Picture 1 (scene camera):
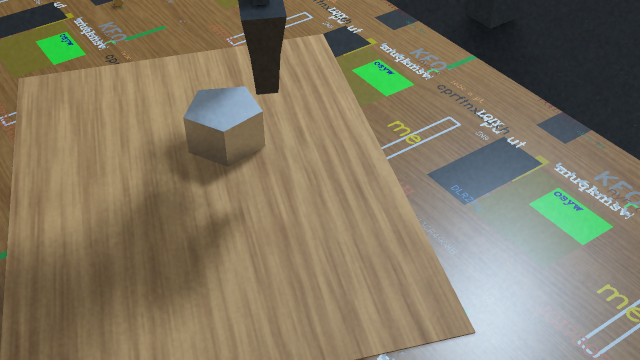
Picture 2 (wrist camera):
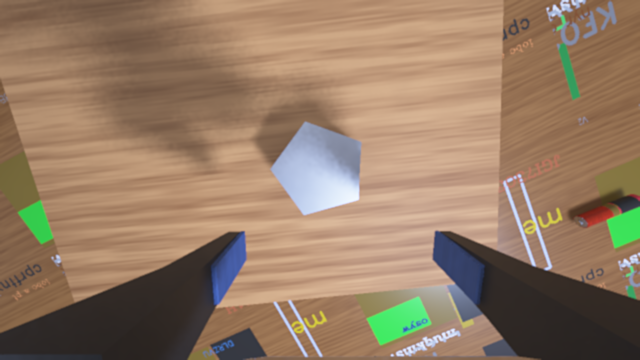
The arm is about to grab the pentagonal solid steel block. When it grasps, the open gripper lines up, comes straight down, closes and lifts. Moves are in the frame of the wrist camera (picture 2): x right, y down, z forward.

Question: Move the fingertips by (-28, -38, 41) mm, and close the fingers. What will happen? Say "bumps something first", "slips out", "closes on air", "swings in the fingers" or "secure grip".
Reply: secure grip

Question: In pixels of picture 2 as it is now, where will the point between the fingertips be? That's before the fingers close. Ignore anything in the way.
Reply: (293, 171)

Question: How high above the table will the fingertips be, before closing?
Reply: 25 mm

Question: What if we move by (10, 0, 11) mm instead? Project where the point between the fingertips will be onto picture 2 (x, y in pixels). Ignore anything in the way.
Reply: (356, 239)

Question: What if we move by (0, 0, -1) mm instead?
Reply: (339, 245)
